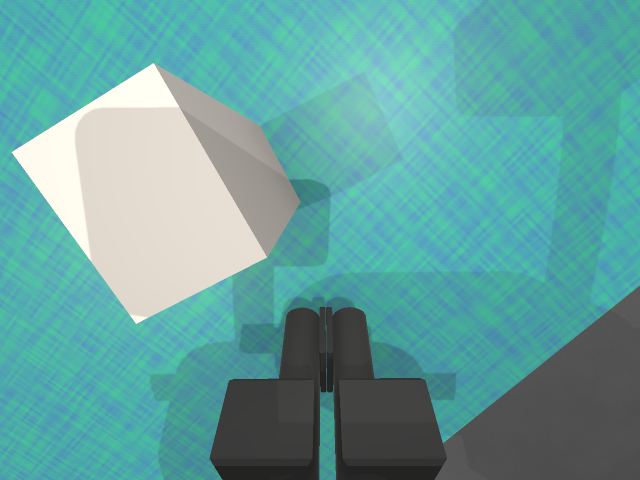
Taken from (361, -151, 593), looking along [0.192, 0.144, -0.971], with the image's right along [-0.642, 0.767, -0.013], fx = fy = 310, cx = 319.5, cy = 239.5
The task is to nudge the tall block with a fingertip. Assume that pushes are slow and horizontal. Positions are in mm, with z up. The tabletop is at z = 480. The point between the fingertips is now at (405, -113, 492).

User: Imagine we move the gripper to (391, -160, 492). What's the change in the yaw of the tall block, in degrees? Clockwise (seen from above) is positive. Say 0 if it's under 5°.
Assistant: 27

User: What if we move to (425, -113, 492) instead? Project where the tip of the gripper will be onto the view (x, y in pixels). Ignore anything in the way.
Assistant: (292, 364)

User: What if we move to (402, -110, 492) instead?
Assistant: (338, 326)
